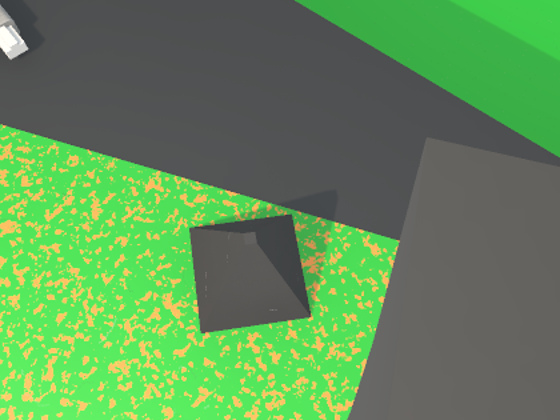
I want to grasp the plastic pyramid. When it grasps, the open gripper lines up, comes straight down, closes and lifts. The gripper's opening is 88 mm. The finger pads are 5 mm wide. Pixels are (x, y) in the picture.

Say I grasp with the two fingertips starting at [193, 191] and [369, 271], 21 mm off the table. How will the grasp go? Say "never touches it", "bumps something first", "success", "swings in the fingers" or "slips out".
slips out
